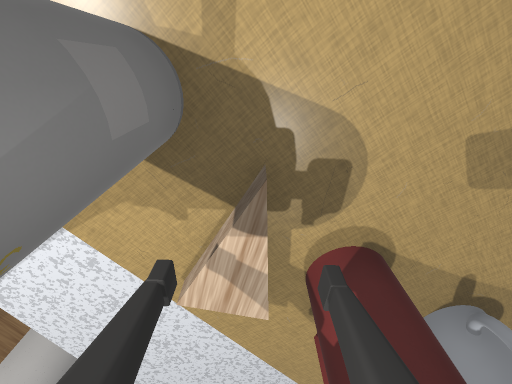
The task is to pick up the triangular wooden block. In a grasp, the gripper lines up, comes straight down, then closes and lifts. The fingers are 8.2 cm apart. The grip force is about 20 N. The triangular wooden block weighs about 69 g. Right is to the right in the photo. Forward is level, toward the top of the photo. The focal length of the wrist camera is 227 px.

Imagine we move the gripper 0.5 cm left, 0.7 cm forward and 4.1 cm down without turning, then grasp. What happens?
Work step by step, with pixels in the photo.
Open fingertips: [184, 219] and [300, 223]
Their height above the table: 0.9 cm
Way in: clear.
The fingers overlap it by 1.5 cm from their tips.
Width at the pads: 3.1 cm
Once gripped, the pads press on it about 15° from head-on.
Weight: about 69 g
Center of mass: [235, 266], 4.1 cm horizontally from the middle of where it's gripped
The pads can hold that.
Answer: It's held firmly, and lifts cleanly.

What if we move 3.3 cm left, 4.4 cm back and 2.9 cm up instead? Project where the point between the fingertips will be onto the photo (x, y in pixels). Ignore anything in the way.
[187, 373]

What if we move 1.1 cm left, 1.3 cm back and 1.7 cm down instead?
[232, 268]

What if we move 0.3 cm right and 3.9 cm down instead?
[254, 231]

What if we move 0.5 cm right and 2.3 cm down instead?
[256, 246]
